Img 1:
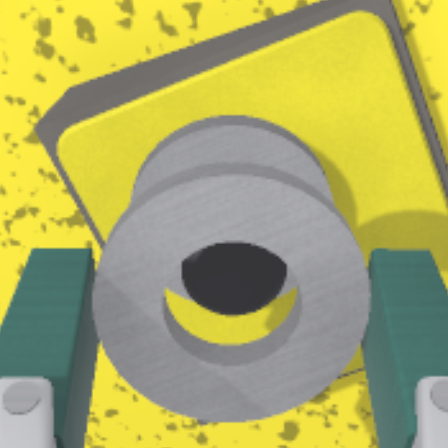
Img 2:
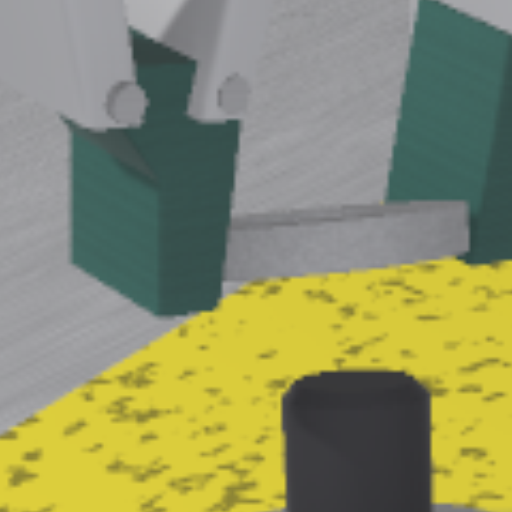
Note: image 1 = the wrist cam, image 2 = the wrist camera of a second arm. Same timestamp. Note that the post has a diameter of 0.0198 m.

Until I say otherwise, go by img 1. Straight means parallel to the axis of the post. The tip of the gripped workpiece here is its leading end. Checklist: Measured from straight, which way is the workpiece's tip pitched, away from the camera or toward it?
The tip is pitched 5° away from the camera.
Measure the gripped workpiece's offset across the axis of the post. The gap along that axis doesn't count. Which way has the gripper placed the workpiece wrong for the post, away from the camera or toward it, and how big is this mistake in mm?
Toward the camera, 7.7 mm.
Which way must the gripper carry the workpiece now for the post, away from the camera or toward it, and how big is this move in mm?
Away from the camera, 7.7 mm.
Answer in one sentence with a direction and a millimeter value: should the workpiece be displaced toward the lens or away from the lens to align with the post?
It should be displaced 7.7 mm away from the lens.
